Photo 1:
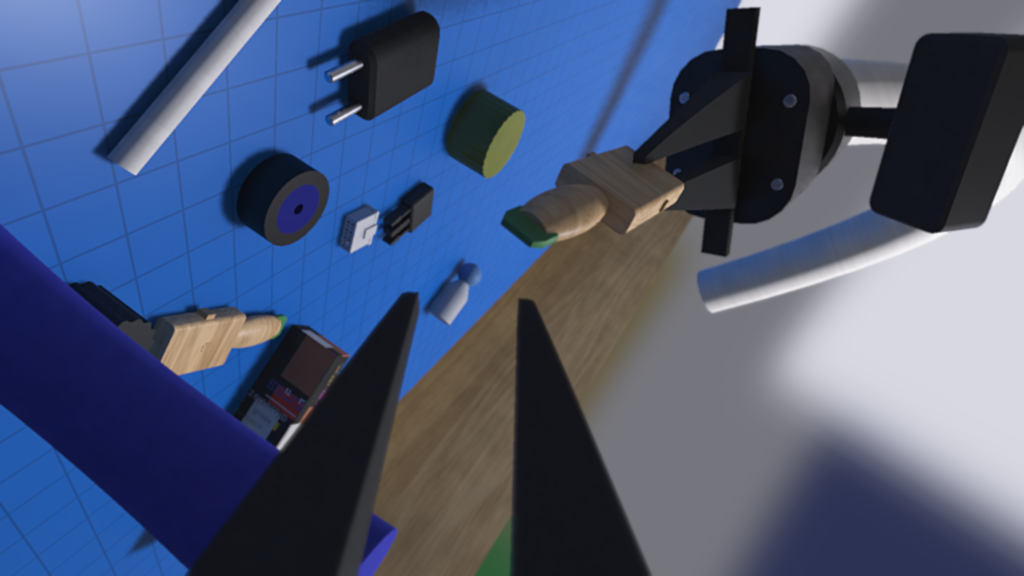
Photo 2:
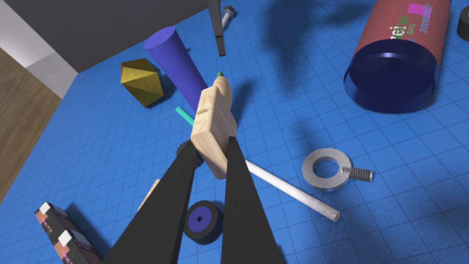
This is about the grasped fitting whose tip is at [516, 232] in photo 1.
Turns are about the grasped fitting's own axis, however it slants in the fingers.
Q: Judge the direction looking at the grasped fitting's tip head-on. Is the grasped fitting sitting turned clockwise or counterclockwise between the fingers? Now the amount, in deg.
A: 27 degrees clockwise

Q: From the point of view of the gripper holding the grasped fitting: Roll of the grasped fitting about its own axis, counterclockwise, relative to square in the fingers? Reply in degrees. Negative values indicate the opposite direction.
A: 27

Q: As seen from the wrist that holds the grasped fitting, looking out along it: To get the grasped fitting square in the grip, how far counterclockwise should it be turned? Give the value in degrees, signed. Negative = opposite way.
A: -27
